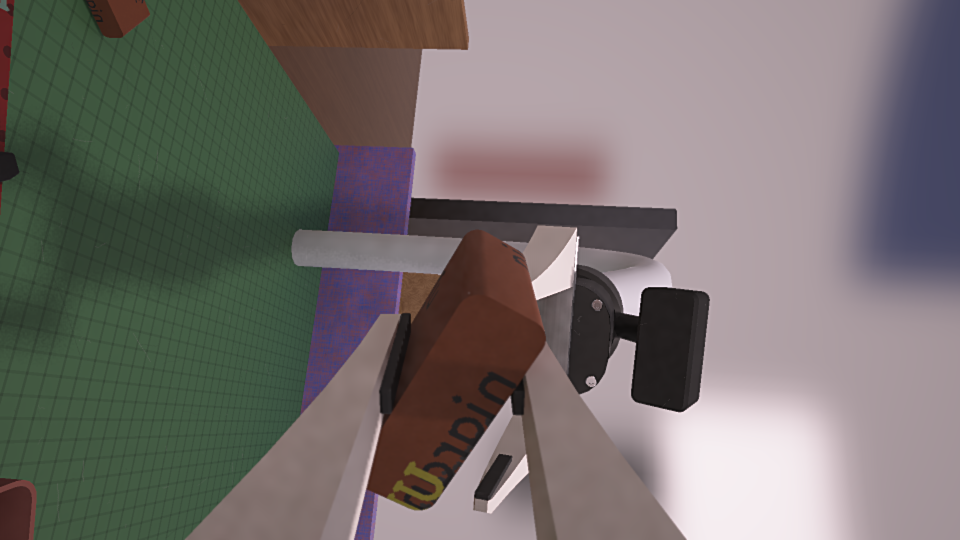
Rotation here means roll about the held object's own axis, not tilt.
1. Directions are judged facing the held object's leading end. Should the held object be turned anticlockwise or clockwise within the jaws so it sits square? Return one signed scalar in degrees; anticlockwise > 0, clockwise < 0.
-29
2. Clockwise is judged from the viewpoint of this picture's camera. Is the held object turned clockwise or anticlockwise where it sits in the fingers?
Clockwise
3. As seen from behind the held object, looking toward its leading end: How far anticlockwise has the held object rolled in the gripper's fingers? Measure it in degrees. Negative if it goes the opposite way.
-29
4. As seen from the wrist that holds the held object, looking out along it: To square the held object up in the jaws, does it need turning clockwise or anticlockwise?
Anticlockwise
